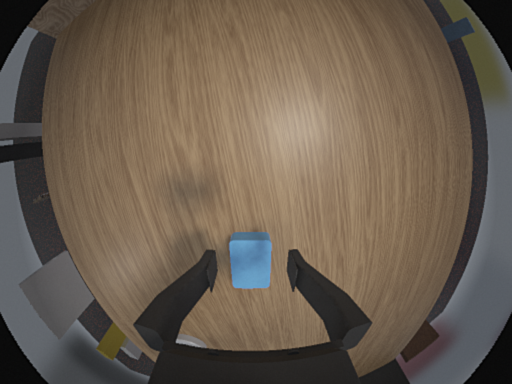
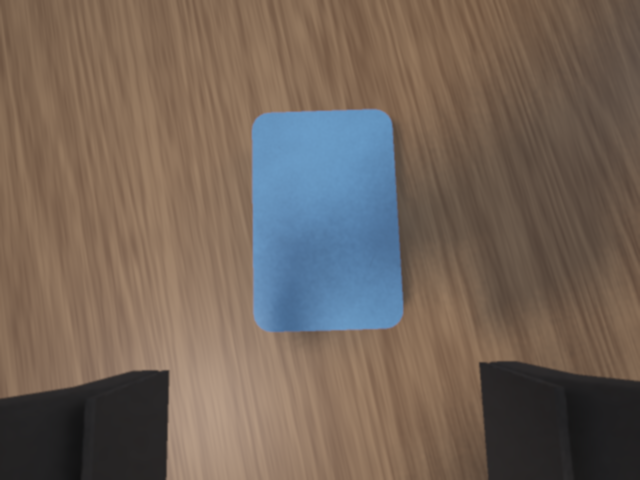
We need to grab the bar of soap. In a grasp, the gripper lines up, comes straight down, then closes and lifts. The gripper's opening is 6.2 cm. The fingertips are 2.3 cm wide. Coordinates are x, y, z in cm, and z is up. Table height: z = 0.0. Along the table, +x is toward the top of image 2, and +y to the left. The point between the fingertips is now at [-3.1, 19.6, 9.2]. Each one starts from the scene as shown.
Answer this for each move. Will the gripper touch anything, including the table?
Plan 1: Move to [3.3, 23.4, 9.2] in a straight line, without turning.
No
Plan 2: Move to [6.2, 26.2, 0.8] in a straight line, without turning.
Yes
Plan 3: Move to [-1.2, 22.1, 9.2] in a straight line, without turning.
No
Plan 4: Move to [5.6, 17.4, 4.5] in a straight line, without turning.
No
